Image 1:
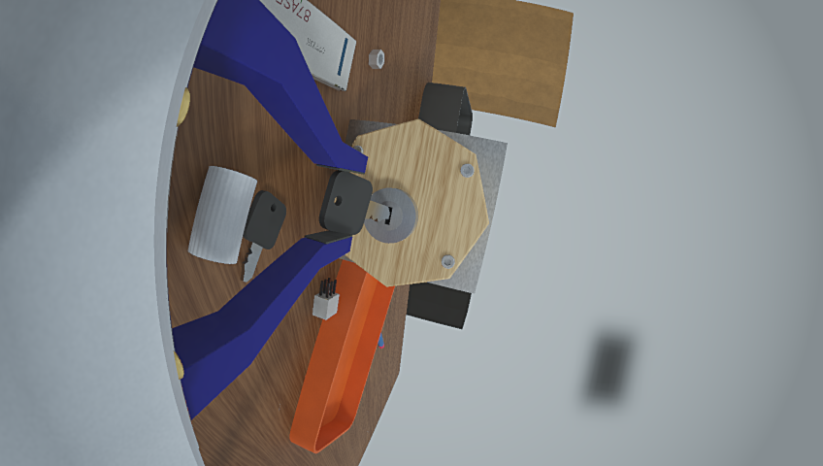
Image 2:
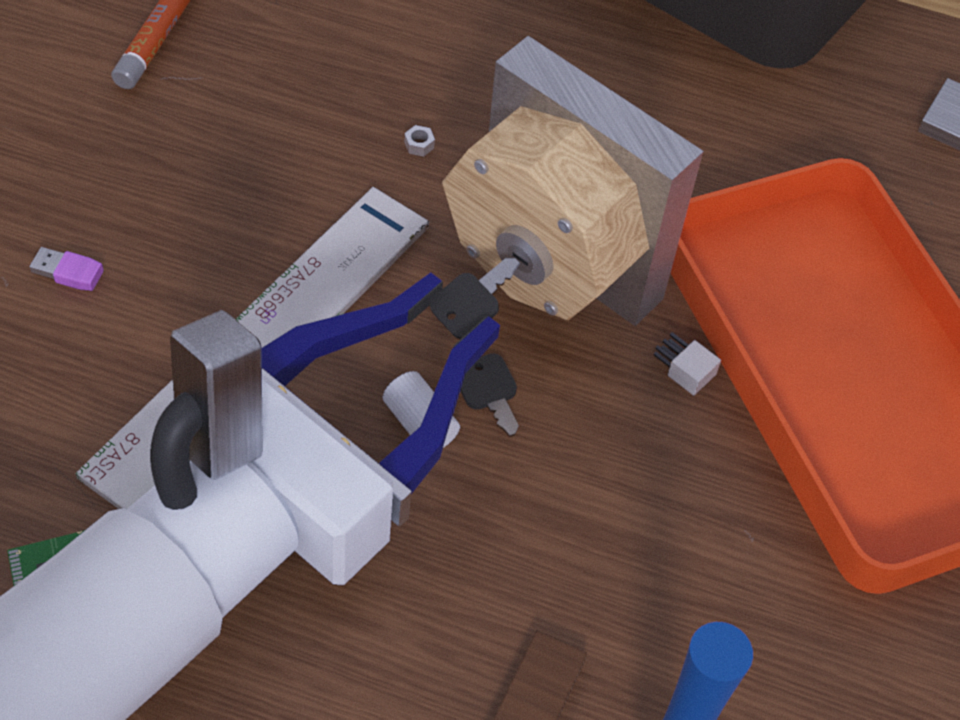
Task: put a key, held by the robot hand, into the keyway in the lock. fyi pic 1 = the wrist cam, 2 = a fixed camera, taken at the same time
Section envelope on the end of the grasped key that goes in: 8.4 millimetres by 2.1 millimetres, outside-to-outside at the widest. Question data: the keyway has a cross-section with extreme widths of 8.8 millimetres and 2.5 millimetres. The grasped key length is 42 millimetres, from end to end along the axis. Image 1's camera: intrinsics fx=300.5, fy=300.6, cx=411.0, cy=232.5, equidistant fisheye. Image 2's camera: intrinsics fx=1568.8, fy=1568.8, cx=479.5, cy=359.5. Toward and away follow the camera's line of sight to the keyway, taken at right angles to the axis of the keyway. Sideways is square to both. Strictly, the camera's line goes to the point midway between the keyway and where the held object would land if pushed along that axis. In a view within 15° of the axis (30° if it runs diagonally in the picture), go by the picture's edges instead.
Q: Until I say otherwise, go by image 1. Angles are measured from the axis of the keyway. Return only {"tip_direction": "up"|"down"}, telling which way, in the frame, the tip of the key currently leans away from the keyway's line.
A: {"tip_direction": "down"}
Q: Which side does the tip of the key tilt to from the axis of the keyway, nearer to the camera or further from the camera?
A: Nearer
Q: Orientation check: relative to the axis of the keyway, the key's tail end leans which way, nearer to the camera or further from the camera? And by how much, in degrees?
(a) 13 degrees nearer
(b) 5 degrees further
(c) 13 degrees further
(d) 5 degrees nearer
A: c
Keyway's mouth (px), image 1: (388, 215)
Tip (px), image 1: (387, 215)
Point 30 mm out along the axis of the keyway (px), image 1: (365, 220)
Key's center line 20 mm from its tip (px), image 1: (362, 208)
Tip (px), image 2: (517, 261)
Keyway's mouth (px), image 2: (520, 259)
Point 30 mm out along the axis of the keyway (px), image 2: (474, 300)
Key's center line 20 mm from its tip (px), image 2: (481, 291)
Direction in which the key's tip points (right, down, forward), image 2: [0.76, -0.64, 0.13]
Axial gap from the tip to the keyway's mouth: 1.7 mm
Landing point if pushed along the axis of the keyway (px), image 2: (520, 259)
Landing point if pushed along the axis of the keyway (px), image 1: (388, 215)
